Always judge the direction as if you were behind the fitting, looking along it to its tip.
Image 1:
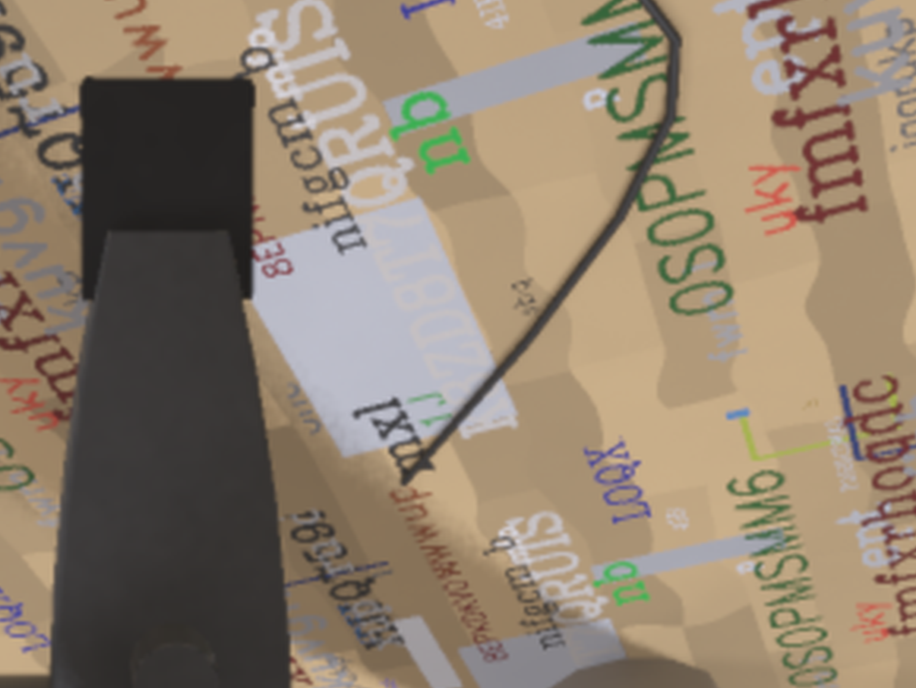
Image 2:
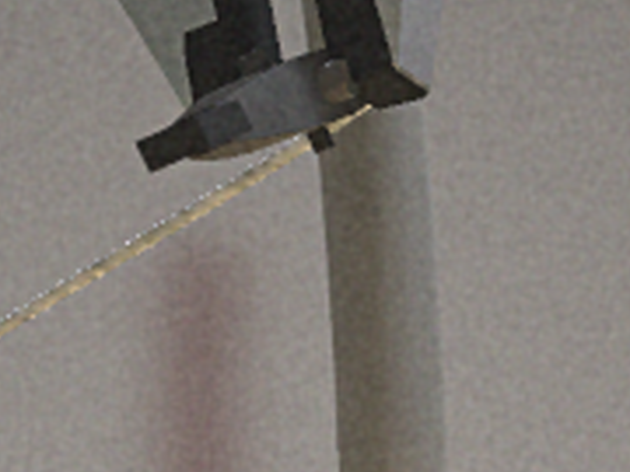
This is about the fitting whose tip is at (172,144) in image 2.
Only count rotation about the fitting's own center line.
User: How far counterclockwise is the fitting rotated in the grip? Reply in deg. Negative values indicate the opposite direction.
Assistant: -4
